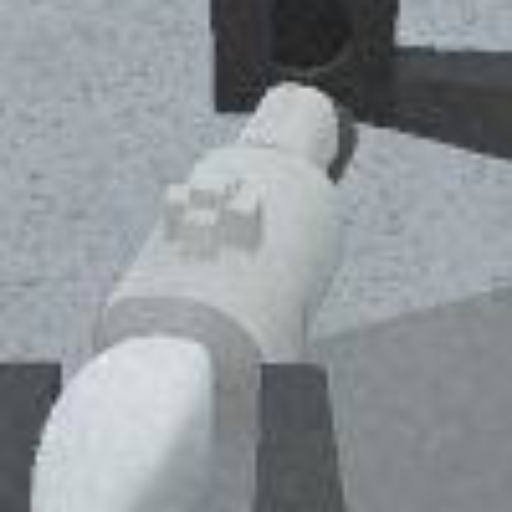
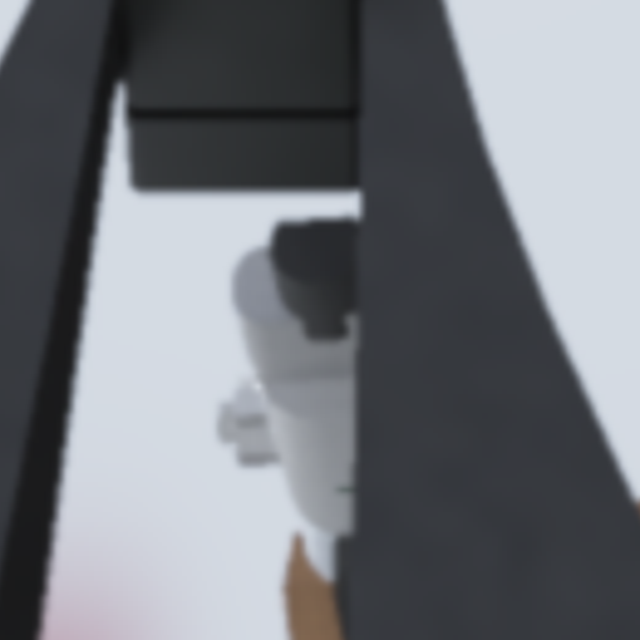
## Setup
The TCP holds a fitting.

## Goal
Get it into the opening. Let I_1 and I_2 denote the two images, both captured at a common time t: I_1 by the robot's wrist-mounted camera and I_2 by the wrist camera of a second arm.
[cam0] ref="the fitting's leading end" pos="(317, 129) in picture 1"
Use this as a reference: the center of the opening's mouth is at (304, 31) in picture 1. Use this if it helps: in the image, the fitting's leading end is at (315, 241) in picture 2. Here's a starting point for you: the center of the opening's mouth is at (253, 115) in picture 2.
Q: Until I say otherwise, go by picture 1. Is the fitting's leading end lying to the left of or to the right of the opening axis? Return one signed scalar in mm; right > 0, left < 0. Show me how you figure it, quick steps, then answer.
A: Leading end at (317, 129), opening at (304, 31)
Gap along the axis ≈ 11.5 mm
Pushed straight in, it lands at (318, 77)
Its miss has a component of 14.9 px right
Scale that way ≈ 10.47 px/mm
Offset = 14.9 / 10.47 = 1.4 mm
Answer: +1.4
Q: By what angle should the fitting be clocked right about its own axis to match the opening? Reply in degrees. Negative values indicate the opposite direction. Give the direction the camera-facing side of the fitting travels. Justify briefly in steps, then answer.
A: Across its leading end, its midline runs from (285, 124) to (350, 134)
Matched to the opening, that would run from (285, 124) to (350, 133)
So it's rolled about 0°
Answer: 0
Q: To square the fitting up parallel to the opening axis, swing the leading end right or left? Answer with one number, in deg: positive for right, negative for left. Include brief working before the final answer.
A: Leading end at (317, 129)
50 mm back along its center line: (114, 490)
If it were straight, that would be at (312, 450)
The difference has a component of 200.3 px left
At about 14.72 px/mm, that's 200.3 / 14.72 = 13.6 mm
Its rear end leans asin(13.6 / 50) = 16° that way, so its leading end points right
Answer: -16
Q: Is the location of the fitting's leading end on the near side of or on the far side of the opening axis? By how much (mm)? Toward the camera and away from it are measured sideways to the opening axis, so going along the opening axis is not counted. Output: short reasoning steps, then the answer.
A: Picture 1: leading end at (317, 129), opening at (304, 31)
Picture 2: leading end at (315, 241), opening at (253, 115)
Let g be the gap along the axis, d the offset away from picture 1's camera, and s the offset to the right in picture 1
s ≈ 1.4 mm
In picture 1 it looks 8.8 mm out along the axis: 0.39 g + 0.92 d - 0.01 s = 8.8
In picture 2 it looks 10.0 mm out along the axis: 0.77 g + 0.05 d + 0.63 s = 10.0
Solving: g = 11.5 mm, d = 4.7 mm
Answer: far side, 4.7 mm
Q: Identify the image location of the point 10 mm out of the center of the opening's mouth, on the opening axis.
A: (303, 74)
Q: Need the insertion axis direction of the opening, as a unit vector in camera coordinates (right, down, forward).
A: [-0.01, -0.37, 0.93]
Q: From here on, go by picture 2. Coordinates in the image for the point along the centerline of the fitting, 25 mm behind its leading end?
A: (349, 395)
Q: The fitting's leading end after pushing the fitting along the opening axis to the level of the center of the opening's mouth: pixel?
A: (313, 126)
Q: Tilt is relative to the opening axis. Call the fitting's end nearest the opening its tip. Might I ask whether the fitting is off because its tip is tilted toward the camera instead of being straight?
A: Yes
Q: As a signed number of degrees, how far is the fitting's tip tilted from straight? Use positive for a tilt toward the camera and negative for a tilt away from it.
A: +16°
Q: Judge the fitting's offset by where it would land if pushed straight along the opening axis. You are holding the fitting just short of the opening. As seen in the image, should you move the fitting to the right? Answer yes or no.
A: No
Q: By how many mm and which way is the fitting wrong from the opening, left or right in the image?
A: 4.6 mm right
